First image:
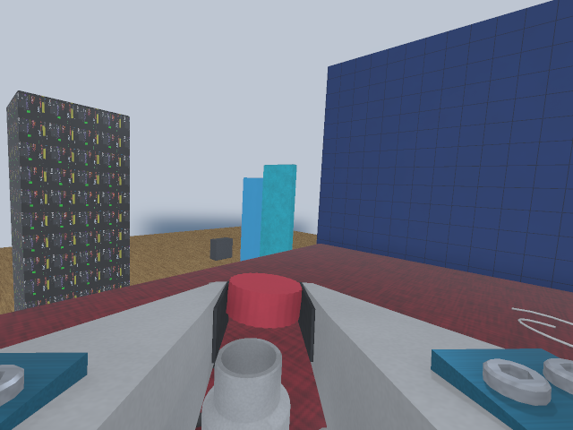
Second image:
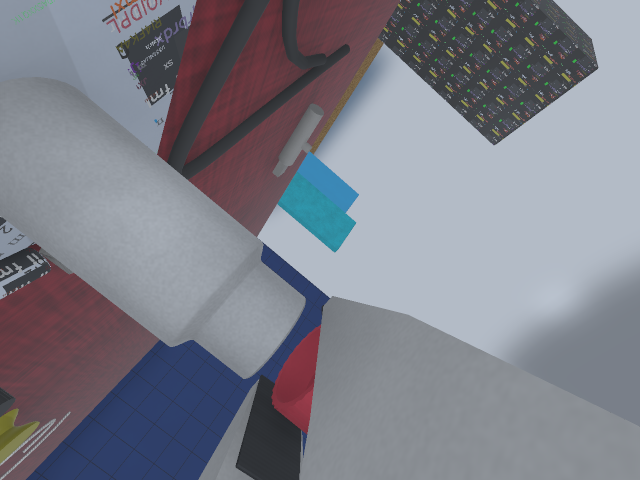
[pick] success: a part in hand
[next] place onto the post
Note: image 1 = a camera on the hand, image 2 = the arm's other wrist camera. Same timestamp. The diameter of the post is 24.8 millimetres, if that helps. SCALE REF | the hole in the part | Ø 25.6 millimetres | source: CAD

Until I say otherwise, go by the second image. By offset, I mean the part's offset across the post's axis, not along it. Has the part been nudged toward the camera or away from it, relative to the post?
Away from it

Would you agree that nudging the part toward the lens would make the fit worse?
No

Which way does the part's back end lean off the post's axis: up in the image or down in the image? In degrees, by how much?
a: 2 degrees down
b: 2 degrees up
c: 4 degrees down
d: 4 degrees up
a

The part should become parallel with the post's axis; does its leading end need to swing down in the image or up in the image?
Down

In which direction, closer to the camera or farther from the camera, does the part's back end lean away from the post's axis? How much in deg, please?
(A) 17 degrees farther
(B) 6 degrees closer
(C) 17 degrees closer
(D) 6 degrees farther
D

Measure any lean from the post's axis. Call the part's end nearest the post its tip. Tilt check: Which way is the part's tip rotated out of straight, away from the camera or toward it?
The tip is rotated 6° toward the camera.
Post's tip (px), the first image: x=249, y=355
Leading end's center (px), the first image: x=262, y=311
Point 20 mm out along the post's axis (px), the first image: x=251, y=304
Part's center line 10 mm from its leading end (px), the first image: x=265, y=287
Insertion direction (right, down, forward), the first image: [-0.05, 0.99, 0.09]
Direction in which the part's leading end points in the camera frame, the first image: [-0.12, 0.99, 0.01]
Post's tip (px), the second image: x=276, y=336
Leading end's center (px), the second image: x=306, y=360
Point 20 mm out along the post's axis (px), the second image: x=334, y=383
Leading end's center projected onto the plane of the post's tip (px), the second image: x=272, y=333
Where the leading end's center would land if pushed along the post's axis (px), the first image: x=261, y=342

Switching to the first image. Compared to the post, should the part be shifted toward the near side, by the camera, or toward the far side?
Toward the near side, 8.5 mm.

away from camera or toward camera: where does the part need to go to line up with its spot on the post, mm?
toward camera, 8.5 mm
